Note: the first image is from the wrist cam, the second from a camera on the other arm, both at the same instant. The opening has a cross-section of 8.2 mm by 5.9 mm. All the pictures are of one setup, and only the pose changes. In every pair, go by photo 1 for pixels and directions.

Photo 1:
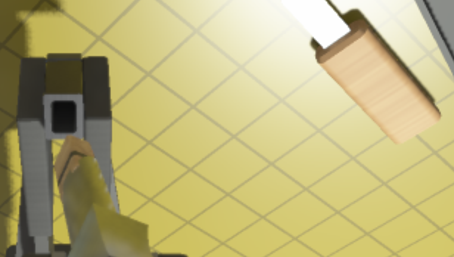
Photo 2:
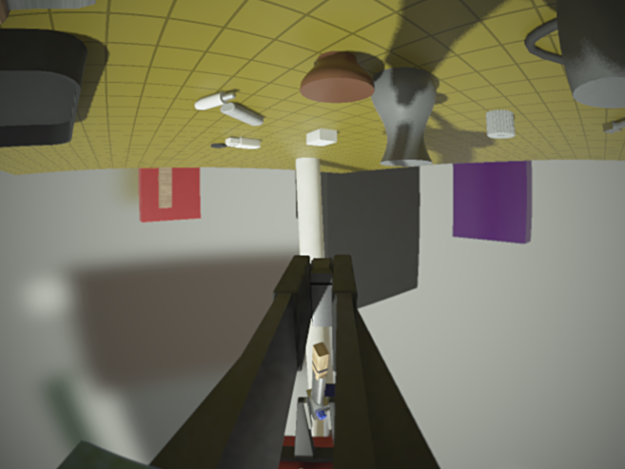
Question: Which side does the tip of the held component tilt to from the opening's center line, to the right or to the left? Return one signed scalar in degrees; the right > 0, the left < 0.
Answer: -5
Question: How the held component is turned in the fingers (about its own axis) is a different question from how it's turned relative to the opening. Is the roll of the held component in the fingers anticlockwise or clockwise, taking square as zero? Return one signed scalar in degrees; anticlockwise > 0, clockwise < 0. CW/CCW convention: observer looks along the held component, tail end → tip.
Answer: -25
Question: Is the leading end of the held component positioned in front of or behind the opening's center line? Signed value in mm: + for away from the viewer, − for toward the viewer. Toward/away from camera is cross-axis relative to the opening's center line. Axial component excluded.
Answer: 0
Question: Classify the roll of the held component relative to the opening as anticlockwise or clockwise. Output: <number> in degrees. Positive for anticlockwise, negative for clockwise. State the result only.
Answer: -26

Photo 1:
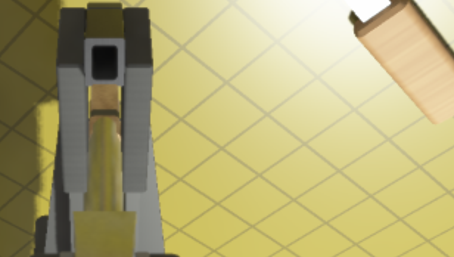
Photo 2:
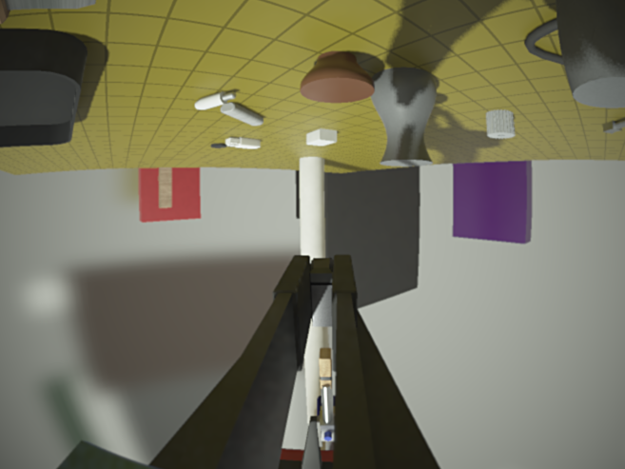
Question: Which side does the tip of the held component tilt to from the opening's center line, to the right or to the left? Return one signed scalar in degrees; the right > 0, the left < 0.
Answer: 0
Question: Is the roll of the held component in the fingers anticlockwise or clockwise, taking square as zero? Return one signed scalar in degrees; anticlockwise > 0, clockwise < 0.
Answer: 0
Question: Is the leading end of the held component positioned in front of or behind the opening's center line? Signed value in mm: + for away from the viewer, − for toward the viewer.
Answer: 0
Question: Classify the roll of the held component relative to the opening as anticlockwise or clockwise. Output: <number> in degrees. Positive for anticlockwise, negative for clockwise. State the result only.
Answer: 0
